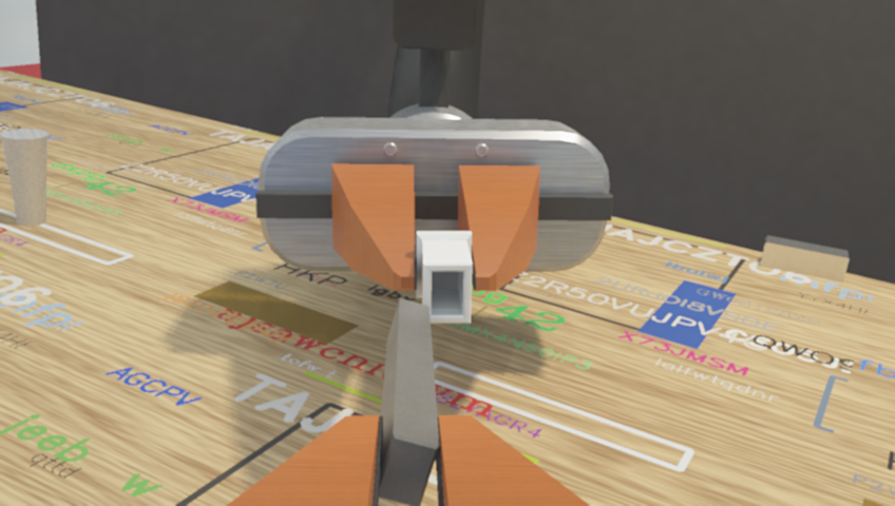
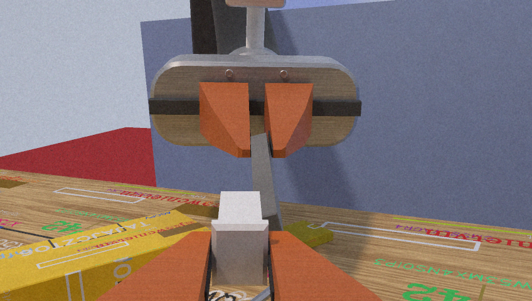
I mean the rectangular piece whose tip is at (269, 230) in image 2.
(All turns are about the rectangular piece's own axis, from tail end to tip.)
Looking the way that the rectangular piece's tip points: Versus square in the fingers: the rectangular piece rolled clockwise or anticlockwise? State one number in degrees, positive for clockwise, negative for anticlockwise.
+15.9

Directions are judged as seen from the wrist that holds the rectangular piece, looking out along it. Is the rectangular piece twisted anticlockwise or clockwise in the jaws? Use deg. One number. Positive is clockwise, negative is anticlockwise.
+15.9
